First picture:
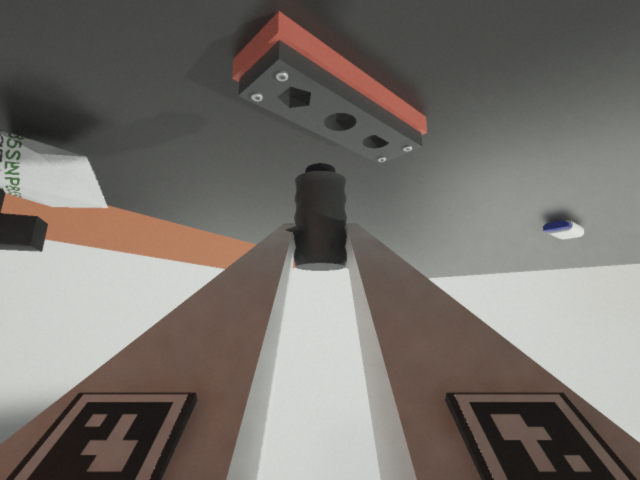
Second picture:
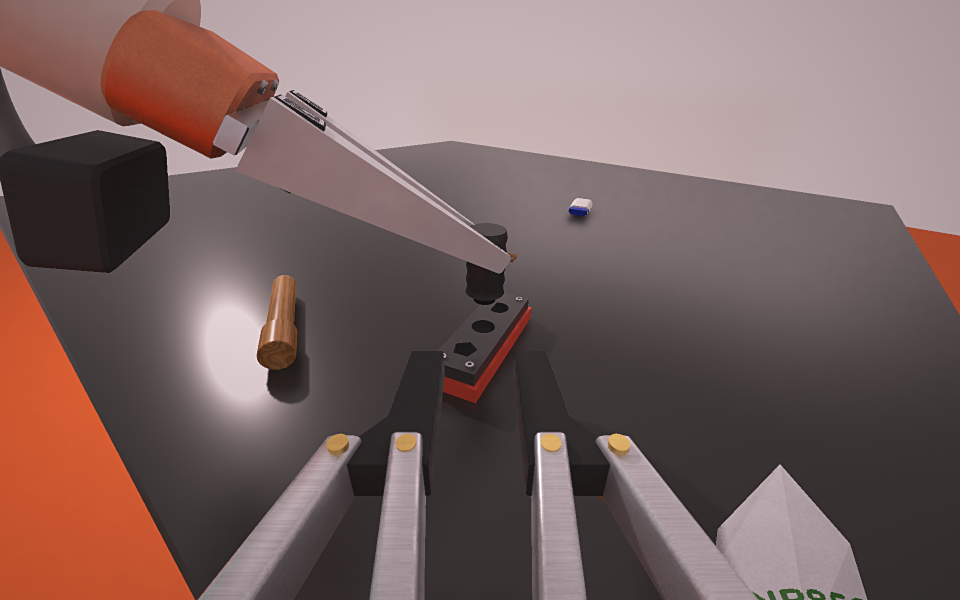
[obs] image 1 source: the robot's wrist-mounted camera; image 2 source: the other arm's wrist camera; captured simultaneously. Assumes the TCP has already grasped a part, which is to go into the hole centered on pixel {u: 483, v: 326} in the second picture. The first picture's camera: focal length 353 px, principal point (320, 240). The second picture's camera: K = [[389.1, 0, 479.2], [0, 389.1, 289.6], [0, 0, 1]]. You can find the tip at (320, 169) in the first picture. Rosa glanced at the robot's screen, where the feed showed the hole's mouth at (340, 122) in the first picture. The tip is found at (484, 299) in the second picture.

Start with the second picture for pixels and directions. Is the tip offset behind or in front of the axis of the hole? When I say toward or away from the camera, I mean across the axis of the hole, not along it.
in front
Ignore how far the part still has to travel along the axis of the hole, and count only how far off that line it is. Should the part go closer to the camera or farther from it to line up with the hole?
Farther
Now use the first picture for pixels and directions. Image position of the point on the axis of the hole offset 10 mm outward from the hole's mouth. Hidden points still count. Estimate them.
(340, 141)
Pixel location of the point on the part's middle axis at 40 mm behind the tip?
(320, 259)
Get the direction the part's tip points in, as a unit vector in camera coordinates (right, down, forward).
[0.00, -0.97, 0.23]
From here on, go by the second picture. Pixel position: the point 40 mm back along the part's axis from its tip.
(487, 234)
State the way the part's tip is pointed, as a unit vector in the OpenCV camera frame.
[-0.03, 0.88, 0.47]
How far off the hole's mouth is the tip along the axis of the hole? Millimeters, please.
25 mm
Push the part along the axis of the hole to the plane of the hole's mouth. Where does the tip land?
(482, 335)
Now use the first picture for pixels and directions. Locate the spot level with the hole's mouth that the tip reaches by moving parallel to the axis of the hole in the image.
(320, 118)
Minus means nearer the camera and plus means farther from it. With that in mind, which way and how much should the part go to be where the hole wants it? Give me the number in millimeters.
+4 mm
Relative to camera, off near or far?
Near
